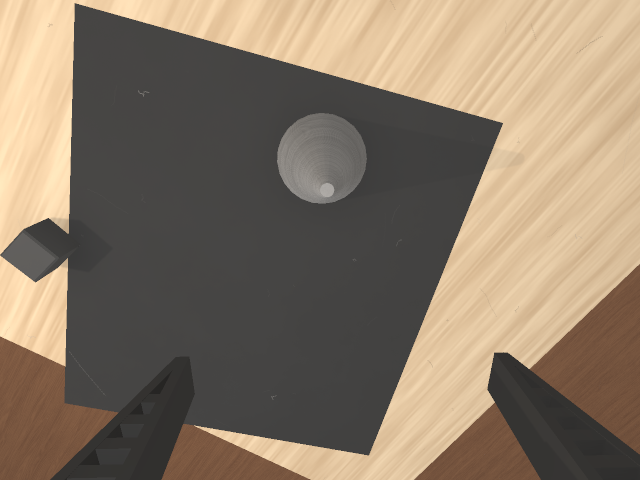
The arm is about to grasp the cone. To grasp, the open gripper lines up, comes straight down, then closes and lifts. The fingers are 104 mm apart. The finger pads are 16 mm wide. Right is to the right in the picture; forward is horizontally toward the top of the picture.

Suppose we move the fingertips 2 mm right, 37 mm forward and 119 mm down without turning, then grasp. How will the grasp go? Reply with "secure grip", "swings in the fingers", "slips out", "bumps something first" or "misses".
secure grip

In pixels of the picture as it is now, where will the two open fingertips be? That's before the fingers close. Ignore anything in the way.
(245, 191) and (416, 190)

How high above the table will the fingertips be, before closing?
80 mm

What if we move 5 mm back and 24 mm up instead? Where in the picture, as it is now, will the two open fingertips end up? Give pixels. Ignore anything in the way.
(169, 448) and (524, 441)

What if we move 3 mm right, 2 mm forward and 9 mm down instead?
(208, 355) and (489, 351)

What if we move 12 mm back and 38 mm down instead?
(220, 338) and (449, 335)

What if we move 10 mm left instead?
(163, 376) and (462, 371)

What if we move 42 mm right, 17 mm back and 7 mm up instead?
(314, 428) and (610, 423)

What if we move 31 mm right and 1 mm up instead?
(281, 376) and (580, 372)

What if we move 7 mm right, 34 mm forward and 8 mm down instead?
(207, 275) and (516, 272)
